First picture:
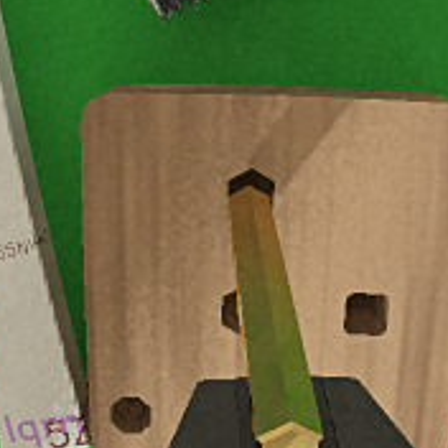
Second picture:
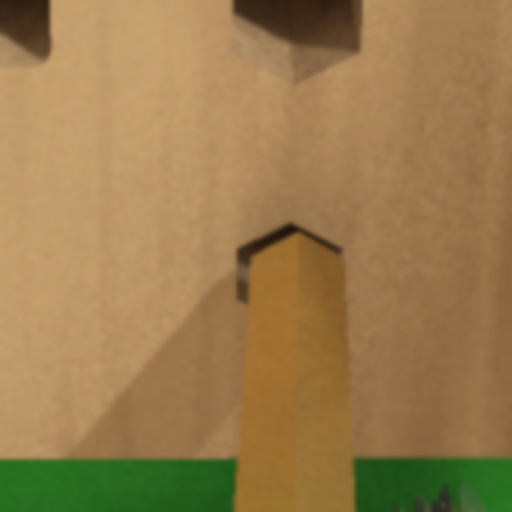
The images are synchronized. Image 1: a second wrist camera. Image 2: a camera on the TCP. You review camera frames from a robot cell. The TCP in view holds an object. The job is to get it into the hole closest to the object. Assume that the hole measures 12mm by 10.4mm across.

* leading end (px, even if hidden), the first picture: (248, 206)
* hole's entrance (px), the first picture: (251, 193)
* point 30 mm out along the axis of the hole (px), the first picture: (252, 225)
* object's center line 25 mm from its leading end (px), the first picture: (256, 253)
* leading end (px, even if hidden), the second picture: (298, 279)
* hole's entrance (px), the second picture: (288, 273)
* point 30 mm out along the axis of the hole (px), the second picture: (305, 472)
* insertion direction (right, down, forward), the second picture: [-0.03, -0.40, 0.91]
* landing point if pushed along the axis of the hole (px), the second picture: (295, 256)
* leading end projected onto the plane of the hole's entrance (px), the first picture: (248, 202)

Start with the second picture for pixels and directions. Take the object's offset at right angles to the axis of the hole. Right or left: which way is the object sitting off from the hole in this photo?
right

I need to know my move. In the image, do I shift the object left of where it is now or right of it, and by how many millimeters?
Left of it, 0.8 mm

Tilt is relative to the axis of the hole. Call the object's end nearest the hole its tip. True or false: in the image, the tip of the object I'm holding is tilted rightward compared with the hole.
True

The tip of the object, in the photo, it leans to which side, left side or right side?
right

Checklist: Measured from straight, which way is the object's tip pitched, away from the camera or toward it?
The tip is pitched 10° away from the camera.

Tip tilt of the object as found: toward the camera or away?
As found, the tip is tilted 10° away from the camera.

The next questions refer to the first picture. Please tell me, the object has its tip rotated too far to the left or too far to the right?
Too far to the left.
